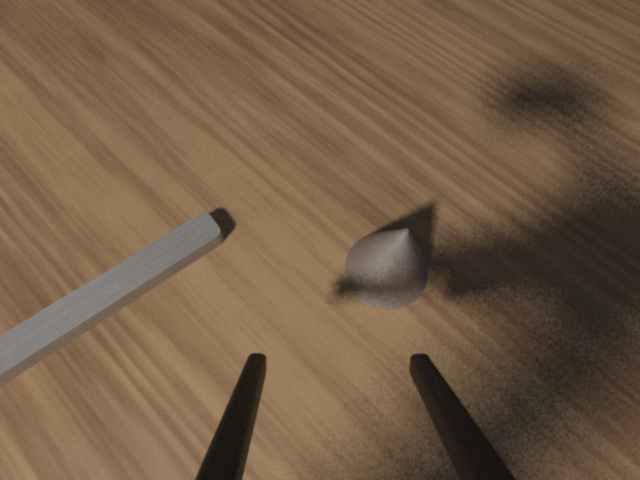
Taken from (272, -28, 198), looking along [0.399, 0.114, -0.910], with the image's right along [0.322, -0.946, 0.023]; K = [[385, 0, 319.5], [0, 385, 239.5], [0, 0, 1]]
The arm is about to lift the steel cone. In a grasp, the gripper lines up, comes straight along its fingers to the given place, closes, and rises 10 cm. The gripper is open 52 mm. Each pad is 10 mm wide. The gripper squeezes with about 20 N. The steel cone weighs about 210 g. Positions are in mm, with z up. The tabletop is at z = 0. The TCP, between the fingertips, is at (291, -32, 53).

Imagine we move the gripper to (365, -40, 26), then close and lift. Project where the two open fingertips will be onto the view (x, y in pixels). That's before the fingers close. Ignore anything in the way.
(343, 230) and (446, 231)

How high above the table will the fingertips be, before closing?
26 mm

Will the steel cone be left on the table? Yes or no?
Yes

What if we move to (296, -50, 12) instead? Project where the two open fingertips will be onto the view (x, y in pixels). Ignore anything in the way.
(315, 378) and (428, 378)

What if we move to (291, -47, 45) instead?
(306, 380) and (444, 380)

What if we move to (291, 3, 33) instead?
(193, 341) and (318, 342)

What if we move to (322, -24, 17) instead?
(282, 304) and (390, 305)
